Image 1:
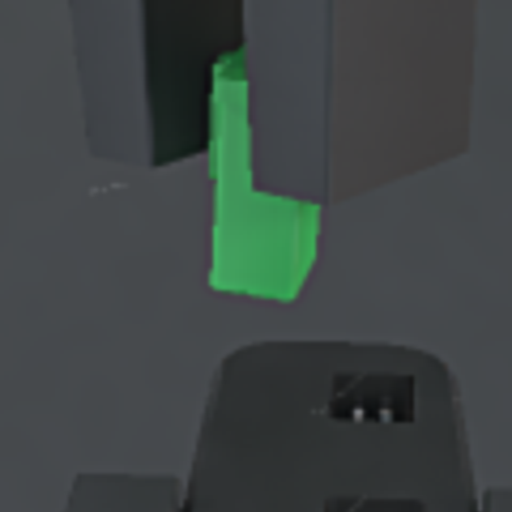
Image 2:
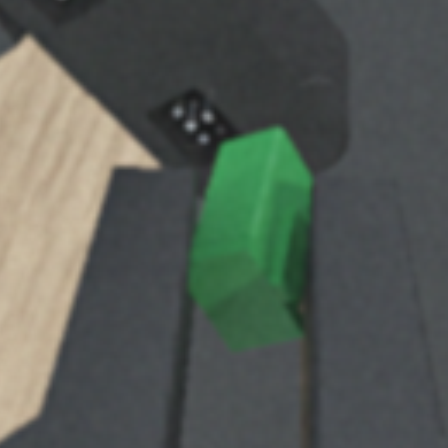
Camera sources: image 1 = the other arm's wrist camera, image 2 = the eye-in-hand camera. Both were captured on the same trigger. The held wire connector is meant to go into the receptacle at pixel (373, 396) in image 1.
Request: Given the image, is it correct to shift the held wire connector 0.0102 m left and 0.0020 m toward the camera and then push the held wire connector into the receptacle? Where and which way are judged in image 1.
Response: No. That move goes the wrong way. Tilt the held wire connector's rear end 3° left and 6° away from the camera, pivoting on its leading end. Roll it 9° counterclockwise, as seen from its rear end. Move the held wire connector 0.0102 m right and 0.0020 m toward the camera. Then push it straight in.
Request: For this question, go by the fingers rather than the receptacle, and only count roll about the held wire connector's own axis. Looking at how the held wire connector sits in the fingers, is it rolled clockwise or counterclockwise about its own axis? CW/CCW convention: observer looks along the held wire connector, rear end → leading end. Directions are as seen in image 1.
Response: Counterclockwise
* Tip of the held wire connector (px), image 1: (264, 272)
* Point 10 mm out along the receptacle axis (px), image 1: (378, 293)
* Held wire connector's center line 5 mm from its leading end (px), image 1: (267, 221)
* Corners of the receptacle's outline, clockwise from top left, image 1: (330, 372), (415, 375), (419, 423), (328, 419)
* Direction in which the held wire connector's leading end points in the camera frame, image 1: [-0.07, 0.90, 0.44]
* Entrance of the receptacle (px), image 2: (197, 130)
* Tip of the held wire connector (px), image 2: (272, 170)
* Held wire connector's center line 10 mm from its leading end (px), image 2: (256, 234)
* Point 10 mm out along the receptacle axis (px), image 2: (188, 190)
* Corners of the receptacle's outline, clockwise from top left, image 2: (142, 114), (195, 85), (252, 145), (200, 171)
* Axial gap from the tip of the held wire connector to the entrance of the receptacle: 0.0109 m
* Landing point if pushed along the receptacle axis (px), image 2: (277, 104)
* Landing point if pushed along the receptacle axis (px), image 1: (262, 384)
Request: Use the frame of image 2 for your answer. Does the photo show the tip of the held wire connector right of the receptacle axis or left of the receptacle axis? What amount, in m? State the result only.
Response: 0.0088 m right
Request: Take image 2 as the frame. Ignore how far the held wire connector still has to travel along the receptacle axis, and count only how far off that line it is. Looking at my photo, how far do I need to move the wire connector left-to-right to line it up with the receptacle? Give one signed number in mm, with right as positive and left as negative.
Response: -8.8 mm
